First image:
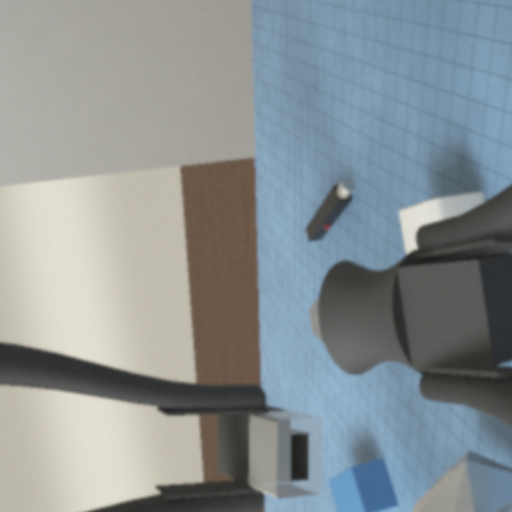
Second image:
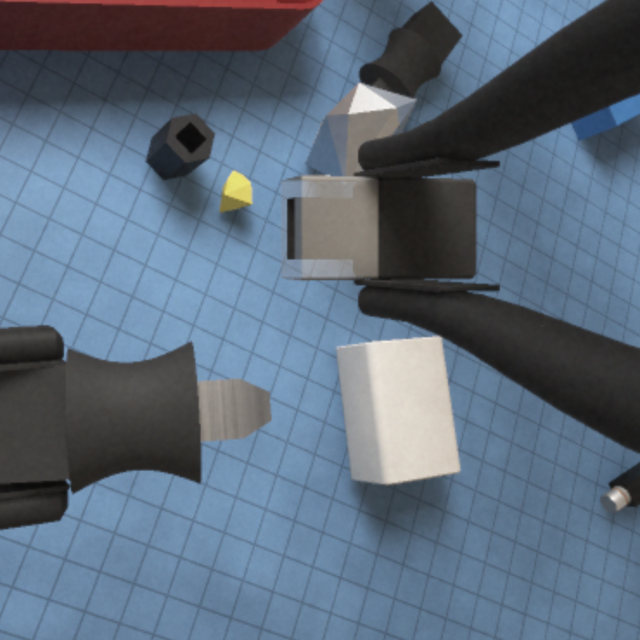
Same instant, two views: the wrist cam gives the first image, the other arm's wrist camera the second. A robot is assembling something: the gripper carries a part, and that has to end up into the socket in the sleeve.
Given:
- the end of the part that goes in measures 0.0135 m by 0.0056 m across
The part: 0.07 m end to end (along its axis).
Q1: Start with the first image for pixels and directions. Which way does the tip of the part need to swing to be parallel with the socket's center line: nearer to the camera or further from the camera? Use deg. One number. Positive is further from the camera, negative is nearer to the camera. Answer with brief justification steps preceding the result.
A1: Tip at (313,320)
50 mm back along its center line: (440,312)
If it were straight, that would be at (422,321)
The difference has a component of 17.3 px further from the camera
At about 3.26 px/mm, that's 17.3 / 3.26 = 5.3 mm
Its rear end leans asin(5.3 / 50) = 6° that way, so its tip points nearer to the camera
Answer: 6
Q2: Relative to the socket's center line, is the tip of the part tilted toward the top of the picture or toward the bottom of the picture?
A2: Down
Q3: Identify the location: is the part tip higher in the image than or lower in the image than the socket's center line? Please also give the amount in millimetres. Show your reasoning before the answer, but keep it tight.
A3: Tip at (313,320), socket at (299,457)
Gap along the axis ≈ 4.8 mm
Pushed straight in, it lands at (305,320)
Its miss has a component of 136.1 px toward the top of the picture
Scale that way ≈ 3.31 px/mm
Offset = 136.1 / 3.31 = 41.1 mm
Answer: 41.1 mm higher
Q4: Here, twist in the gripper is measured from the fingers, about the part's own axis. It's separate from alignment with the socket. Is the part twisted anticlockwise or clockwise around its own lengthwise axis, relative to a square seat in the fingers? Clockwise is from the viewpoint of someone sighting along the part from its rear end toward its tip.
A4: Anticlockwise
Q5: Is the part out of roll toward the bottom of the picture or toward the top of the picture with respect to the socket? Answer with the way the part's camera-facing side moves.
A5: Down
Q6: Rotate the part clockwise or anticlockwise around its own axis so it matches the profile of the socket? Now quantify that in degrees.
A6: 11° clockwise
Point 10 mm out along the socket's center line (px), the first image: (317,463)
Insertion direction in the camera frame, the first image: [-0.48, 0.00, 0.88]
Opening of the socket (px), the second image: (290,228)
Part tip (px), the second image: (269,406)
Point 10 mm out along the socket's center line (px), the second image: (249,228)
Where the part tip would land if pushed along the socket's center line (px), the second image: (289,405)
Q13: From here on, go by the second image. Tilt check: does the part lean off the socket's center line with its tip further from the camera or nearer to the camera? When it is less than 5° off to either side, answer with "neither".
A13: Nearer
